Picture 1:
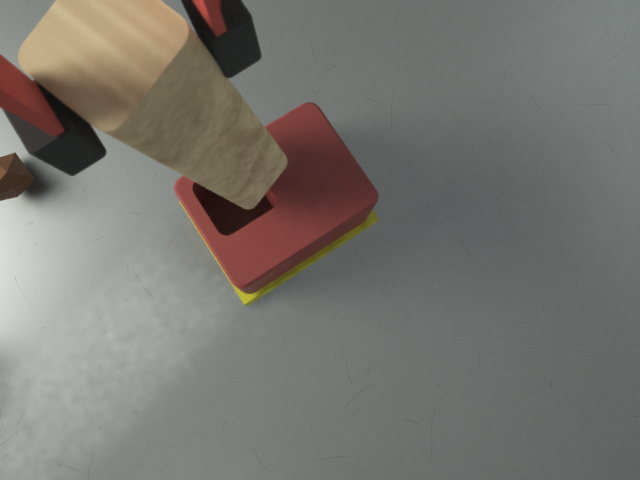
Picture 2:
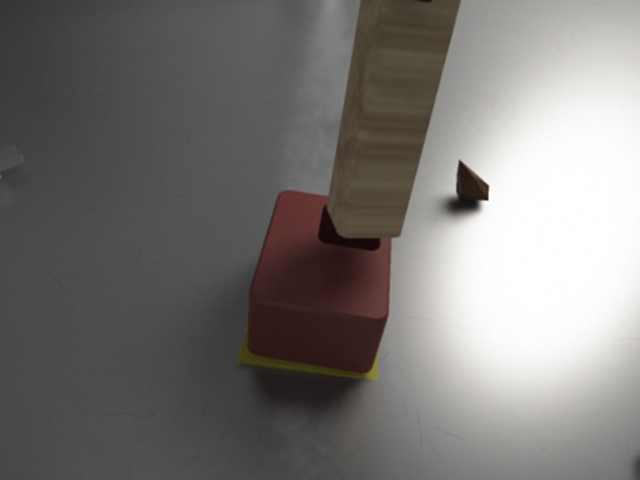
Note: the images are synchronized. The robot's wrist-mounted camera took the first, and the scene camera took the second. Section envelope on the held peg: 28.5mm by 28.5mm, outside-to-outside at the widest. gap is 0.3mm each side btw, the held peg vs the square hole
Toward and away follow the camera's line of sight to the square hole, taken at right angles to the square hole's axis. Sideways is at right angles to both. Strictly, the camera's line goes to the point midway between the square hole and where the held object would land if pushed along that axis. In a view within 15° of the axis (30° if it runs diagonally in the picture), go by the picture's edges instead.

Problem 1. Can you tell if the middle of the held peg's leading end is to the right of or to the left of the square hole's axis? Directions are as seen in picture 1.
Right
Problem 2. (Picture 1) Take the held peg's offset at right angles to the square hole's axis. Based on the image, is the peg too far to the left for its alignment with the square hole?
No
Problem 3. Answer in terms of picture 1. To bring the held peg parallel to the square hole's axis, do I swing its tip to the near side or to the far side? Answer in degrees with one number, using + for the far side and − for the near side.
-2
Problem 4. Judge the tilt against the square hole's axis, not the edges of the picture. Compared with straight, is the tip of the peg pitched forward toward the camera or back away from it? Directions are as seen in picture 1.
The tip is pitched back away from the camera.
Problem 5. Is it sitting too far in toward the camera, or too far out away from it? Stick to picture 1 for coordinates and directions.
Too far out away from it
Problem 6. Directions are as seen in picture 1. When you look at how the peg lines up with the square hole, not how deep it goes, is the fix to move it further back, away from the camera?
No
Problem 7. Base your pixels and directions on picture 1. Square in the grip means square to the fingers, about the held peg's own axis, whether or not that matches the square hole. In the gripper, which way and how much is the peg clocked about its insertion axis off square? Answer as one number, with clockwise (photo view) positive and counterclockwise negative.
-18°
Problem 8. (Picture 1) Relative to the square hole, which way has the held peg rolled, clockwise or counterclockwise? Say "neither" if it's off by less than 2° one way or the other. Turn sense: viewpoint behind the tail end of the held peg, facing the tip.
Counterclockwise
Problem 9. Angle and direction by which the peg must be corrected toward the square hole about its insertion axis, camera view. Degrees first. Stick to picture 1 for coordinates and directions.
18° clockwise
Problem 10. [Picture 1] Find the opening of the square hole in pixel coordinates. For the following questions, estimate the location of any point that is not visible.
x=234, y=194
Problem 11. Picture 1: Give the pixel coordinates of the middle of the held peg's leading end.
x=244, y=166
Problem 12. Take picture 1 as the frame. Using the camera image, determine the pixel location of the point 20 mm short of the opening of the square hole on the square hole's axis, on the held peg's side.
x=228, y=182
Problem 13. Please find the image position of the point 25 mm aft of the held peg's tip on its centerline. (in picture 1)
x=228, y=152
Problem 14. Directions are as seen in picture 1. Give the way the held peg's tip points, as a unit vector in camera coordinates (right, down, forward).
[0.11, 0.09, 0.99]
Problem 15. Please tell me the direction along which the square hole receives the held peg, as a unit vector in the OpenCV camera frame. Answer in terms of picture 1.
[-0.04, 0.18, 0.98]
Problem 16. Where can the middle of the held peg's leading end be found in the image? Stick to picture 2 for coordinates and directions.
x=362, y=220
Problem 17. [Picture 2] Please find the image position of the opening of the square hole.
x=350, y=226
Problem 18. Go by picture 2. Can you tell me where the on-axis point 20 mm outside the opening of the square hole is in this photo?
x=357, y=192
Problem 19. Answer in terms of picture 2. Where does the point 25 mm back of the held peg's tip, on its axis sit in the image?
x=373, y=169
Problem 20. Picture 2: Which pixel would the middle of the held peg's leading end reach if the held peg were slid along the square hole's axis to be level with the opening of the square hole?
x=358, y=241
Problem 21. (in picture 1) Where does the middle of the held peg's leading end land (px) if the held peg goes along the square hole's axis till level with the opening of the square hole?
x=247, y=175
